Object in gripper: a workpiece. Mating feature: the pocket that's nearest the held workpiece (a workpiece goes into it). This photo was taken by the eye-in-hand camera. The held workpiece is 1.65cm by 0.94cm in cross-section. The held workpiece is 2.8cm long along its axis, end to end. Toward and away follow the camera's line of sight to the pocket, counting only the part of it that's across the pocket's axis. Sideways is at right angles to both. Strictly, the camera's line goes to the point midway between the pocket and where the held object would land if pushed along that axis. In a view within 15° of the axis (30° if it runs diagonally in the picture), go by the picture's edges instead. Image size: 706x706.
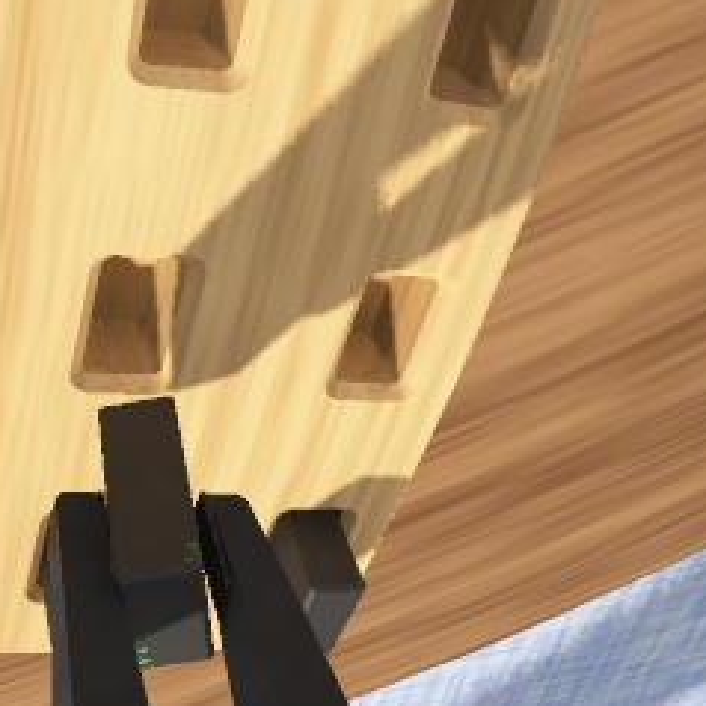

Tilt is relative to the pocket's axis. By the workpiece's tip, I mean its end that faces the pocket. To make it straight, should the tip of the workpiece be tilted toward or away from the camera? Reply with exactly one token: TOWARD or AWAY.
TOWARD
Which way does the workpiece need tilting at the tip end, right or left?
Left
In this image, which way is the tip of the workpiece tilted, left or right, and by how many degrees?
Right, 5.5 degrees
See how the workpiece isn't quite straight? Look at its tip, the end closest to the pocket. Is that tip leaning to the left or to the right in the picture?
Right
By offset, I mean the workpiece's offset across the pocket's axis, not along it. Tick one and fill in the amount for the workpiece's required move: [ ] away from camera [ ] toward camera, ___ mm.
Toward camera, 9.9 mm
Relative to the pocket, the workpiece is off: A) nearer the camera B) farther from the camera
B
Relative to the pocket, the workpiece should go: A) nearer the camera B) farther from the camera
A
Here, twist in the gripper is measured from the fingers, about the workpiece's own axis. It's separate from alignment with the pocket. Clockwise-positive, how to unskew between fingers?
+19.8°
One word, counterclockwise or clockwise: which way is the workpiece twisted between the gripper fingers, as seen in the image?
counterclockwise
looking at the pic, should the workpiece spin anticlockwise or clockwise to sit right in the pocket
clockwise
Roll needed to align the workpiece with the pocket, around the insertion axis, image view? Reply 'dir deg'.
cw 19.8
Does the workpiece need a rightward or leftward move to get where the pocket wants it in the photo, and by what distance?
Rightward, 3.7 mm
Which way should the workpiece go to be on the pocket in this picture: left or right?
right
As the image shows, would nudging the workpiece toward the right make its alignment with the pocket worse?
No
